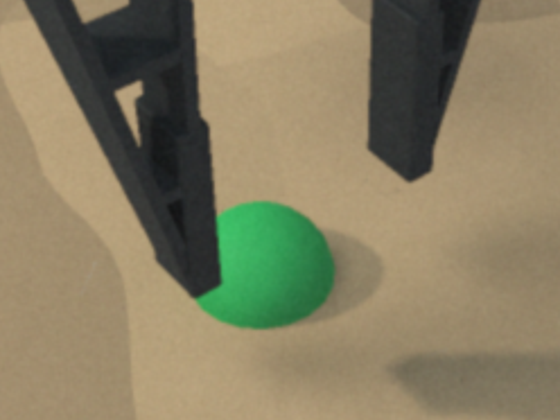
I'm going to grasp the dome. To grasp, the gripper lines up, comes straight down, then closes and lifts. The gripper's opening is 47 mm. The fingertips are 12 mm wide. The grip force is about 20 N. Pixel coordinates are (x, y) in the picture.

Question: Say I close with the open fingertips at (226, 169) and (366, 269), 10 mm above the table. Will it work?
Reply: No.
